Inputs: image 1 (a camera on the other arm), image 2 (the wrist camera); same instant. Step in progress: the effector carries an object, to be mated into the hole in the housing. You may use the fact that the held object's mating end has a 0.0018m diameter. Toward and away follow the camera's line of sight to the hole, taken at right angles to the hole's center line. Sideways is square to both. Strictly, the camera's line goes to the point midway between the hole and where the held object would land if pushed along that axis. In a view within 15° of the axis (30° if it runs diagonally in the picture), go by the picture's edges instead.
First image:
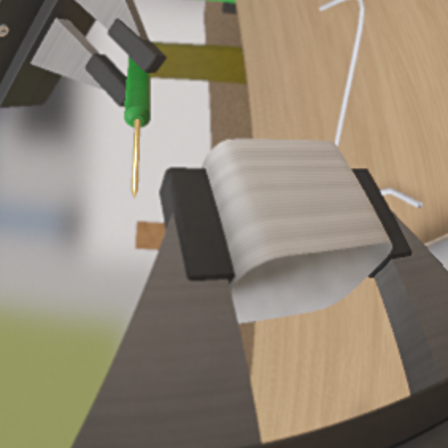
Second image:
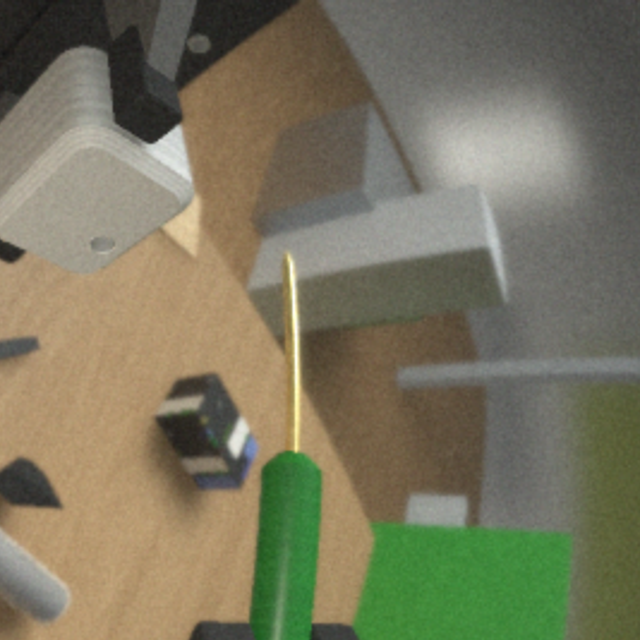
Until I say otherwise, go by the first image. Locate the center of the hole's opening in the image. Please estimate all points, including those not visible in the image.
(265, 194)
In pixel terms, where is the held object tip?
(134, 198)
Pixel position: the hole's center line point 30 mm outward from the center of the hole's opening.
(226, 107)
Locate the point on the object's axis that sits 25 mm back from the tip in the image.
(137, 133)
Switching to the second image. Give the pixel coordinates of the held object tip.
(286, 250)
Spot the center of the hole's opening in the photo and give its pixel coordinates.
(102, 245)
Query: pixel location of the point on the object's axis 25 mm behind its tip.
(293, 414)
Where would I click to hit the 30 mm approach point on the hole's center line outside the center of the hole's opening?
(106, 403)
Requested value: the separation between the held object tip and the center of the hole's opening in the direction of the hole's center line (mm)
9.8
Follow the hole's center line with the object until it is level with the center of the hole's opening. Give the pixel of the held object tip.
(274, 203)
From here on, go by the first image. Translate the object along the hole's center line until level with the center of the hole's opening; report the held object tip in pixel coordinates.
(139, 232)
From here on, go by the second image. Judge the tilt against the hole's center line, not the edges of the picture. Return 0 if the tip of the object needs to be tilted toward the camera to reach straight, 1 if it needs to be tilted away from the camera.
1
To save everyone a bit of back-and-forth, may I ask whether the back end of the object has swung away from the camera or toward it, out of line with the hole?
Away
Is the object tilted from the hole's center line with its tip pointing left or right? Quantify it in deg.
6° right
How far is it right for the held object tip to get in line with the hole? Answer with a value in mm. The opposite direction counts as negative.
-28.0
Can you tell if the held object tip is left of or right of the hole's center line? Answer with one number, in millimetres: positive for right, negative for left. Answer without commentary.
28.0
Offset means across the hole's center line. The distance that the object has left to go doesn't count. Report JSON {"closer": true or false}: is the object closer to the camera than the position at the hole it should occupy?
{"closer": true}
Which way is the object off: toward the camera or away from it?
Toward the camera, 6.8 mm.
